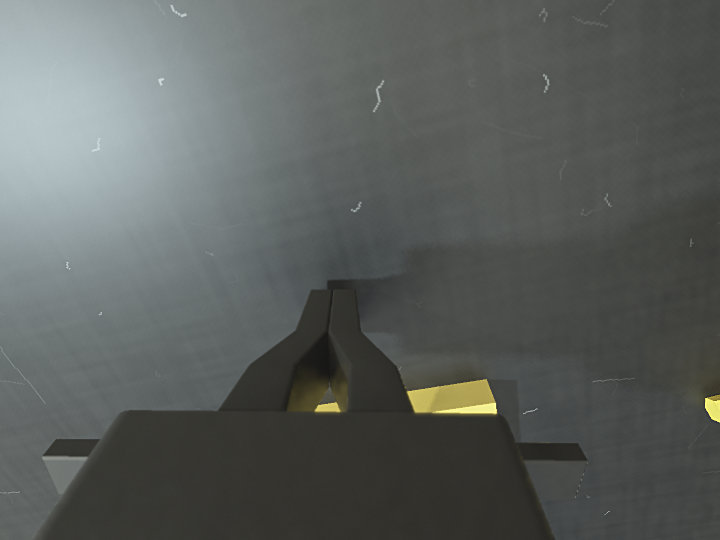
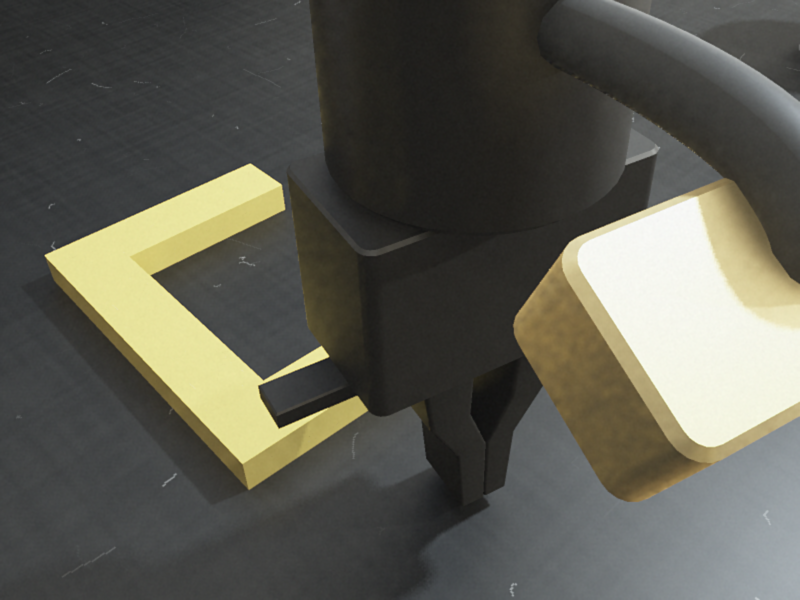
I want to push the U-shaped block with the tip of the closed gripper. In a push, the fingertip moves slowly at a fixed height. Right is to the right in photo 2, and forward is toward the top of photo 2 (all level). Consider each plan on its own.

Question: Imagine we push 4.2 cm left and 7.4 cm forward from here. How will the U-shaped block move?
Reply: It slides, and turns counterclockwise by about 10° (seen from above).

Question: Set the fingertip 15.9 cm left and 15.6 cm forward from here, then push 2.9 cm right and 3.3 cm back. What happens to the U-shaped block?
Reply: It slides along with almost no turn.

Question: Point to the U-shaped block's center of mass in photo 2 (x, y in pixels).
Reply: (223, 310)

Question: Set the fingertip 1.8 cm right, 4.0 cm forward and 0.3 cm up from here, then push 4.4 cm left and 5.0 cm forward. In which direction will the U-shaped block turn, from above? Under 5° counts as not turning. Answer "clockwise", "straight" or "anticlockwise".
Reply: anticlockwise

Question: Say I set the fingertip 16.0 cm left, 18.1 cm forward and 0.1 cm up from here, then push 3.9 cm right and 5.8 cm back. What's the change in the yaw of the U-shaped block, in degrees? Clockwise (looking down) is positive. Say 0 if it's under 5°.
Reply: 0

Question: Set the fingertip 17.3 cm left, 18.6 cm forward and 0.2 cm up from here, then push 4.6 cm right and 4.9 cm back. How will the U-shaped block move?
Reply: It slides along with almost no turn.
